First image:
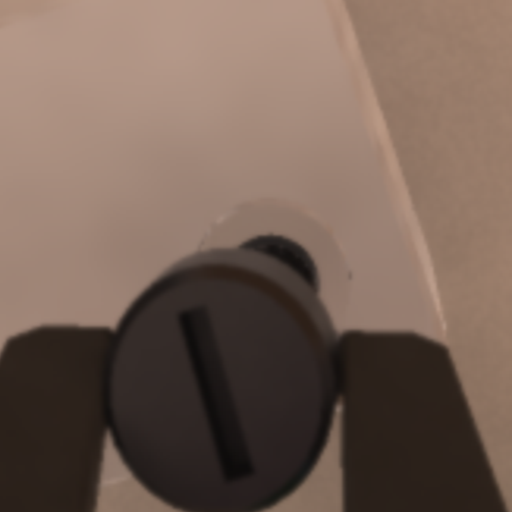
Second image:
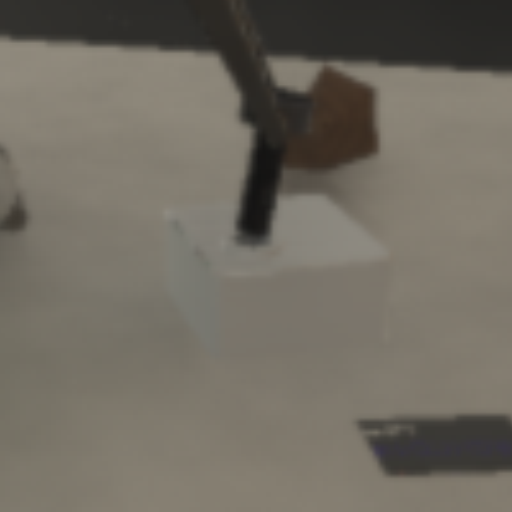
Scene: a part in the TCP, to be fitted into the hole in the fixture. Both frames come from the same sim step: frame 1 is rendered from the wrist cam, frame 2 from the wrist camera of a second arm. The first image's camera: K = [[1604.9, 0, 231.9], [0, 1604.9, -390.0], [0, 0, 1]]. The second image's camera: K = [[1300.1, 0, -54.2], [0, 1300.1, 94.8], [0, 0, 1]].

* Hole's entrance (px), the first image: (270, 284)
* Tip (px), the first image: (271, 293)
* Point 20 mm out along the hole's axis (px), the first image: (262, 386)
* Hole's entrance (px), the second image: (252, 239)
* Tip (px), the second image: (252, 230)
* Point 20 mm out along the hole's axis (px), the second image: (254, 154)
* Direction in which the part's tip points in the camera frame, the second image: [-0.12, 0.96, 0.24]
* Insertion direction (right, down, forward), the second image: [0.05, 0.95, 0.29]
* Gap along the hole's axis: 0.21 cm
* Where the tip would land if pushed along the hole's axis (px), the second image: (252, 239)
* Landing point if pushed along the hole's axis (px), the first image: (272, 284)
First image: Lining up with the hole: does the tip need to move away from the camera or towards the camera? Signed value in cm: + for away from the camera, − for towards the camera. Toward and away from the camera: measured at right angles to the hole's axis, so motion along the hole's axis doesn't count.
0.00
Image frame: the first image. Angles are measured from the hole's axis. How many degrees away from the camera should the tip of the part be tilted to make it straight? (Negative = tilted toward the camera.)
-9°
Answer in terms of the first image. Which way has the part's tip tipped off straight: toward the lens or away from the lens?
Away from the lens, by 9°.
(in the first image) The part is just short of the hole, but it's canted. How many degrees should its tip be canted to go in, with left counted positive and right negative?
+6°
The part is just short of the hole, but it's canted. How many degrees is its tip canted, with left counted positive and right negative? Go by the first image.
-6°
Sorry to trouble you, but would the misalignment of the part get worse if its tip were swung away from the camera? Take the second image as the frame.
No
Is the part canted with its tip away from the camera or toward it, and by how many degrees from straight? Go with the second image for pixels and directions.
Tip toward the camera, 5°
